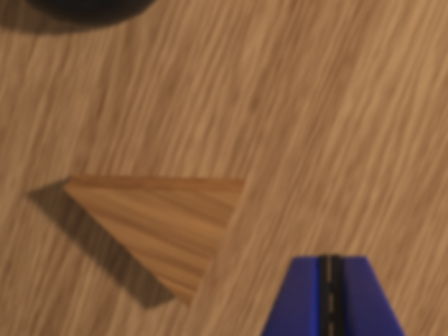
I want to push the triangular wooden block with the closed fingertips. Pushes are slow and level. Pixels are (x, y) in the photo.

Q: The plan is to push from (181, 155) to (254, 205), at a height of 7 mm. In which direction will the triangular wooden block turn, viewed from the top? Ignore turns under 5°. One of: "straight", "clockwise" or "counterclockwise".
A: clockwise
